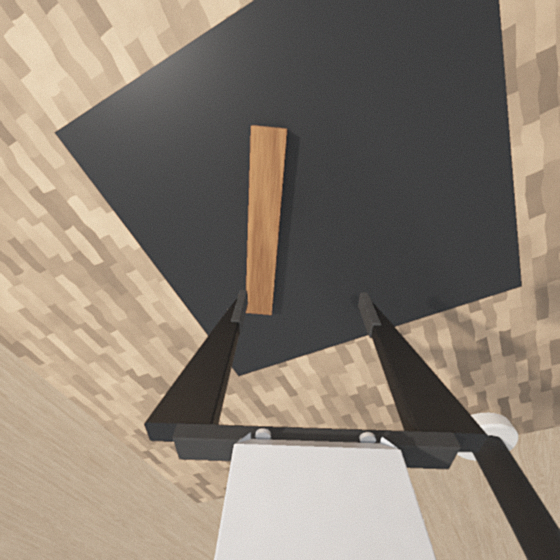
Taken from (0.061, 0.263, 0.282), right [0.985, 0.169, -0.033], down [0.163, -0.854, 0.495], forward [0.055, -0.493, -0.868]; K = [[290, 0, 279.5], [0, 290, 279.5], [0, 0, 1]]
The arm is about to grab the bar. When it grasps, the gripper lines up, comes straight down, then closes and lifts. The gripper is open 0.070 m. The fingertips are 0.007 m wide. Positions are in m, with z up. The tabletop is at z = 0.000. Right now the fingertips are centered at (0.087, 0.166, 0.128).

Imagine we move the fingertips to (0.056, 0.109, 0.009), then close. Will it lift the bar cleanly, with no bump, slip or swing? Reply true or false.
true
